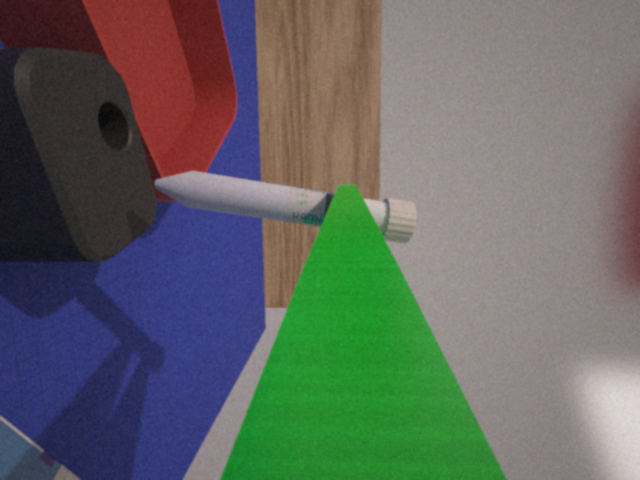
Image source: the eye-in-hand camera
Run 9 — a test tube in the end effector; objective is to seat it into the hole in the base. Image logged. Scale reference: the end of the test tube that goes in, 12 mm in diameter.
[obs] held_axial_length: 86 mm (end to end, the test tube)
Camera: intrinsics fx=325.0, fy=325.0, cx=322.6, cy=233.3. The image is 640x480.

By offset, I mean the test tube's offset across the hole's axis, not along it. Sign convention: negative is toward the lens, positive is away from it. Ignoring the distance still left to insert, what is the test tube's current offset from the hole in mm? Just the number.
-8
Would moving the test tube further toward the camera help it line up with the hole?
No
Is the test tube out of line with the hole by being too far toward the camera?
Yes
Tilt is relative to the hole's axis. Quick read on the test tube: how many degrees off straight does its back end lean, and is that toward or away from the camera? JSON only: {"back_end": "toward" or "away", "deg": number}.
{"back_end": "away", "deg": 8}
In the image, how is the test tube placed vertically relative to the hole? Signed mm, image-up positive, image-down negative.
-19 mm
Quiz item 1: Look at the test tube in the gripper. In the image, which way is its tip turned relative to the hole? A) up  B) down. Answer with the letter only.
A
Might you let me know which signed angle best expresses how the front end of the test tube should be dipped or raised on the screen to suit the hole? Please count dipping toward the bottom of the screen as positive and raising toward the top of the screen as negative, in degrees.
+11°
